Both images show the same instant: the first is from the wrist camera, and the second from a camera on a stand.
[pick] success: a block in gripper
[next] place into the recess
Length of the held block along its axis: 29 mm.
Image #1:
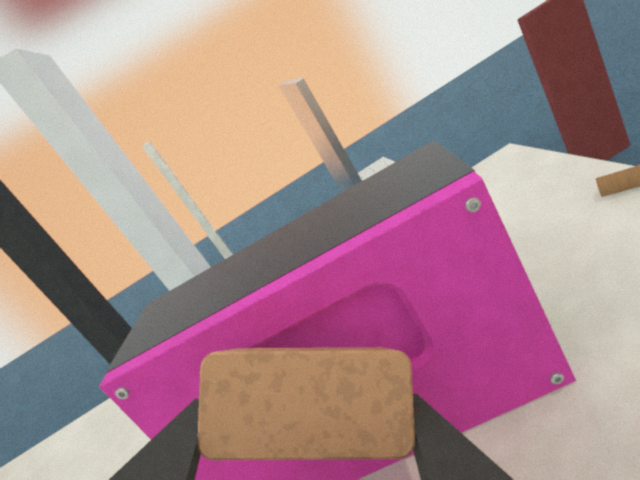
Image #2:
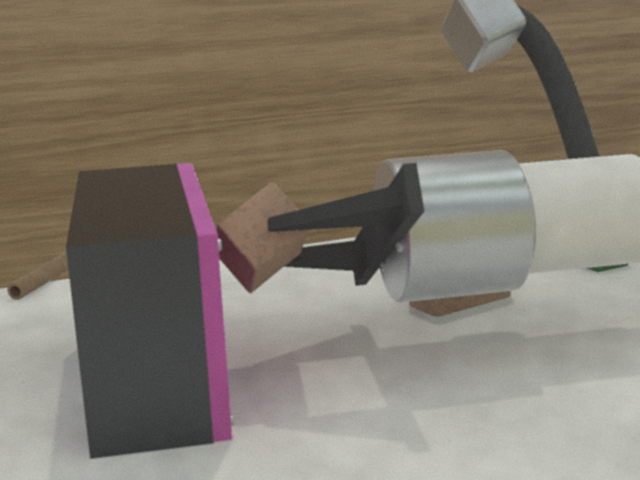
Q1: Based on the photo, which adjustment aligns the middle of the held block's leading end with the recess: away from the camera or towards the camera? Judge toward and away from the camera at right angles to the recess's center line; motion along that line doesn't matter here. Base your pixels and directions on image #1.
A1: towards

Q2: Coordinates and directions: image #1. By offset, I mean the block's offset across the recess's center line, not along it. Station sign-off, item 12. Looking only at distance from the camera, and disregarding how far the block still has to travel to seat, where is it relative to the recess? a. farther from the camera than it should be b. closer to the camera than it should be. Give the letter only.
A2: a

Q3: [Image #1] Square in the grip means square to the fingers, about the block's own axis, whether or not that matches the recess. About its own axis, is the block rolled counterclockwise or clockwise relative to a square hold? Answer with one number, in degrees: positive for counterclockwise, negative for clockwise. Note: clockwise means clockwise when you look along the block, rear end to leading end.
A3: -1

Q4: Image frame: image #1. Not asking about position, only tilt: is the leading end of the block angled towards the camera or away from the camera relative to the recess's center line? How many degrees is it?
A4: away, 34°

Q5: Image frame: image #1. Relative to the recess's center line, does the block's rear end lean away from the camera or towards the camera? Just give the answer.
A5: towards

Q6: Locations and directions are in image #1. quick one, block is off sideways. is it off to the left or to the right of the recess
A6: to the left

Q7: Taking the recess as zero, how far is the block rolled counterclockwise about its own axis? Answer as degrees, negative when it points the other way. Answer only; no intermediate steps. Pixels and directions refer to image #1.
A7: -31

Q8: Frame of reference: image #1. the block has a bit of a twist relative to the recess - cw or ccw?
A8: cw
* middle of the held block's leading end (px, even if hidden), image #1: (308, 390)
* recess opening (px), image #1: (331, 360)
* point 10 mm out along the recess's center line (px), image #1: (333, 380)
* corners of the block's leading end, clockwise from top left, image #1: (226, 350), (391, 349), (394, 431), (224, 432)
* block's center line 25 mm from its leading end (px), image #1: (306, 401)
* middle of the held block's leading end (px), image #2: (234, 261)
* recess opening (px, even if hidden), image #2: (207, 261)
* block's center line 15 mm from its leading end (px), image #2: (261, 239)
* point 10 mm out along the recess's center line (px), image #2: (231, 259)
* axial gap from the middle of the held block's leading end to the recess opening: 10 mm
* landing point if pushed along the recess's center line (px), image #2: (209, 263)
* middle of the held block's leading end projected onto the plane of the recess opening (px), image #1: (308, 368)

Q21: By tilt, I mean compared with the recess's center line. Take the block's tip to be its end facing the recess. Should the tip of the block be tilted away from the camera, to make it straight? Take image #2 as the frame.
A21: Yes

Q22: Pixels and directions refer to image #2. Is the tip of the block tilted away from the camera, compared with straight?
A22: No
